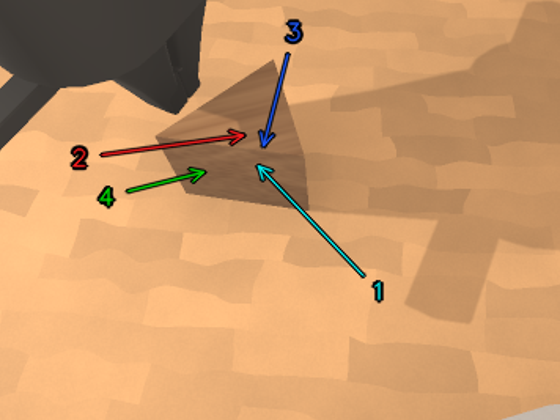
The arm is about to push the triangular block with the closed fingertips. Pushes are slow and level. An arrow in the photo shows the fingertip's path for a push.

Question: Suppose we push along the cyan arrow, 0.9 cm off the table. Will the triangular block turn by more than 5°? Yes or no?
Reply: Yes
